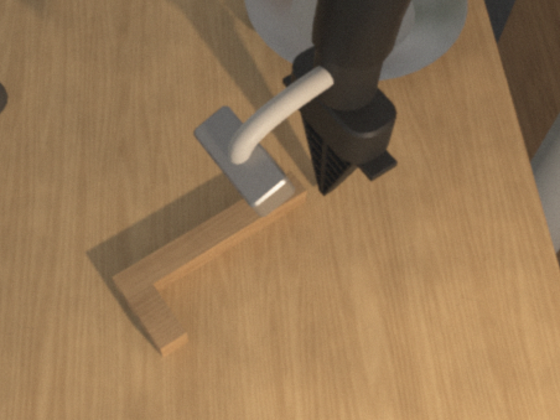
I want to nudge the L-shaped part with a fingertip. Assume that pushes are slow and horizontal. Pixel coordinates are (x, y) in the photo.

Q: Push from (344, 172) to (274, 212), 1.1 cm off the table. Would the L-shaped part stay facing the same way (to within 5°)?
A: Yes.
